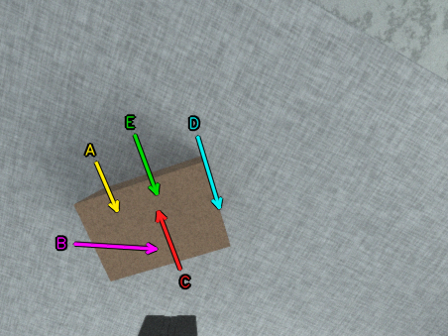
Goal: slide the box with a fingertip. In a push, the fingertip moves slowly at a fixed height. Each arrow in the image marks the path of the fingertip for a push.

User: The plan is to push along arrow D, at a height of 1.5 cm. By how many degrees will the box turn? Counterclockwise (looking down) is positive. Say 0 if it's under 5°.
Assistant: -43
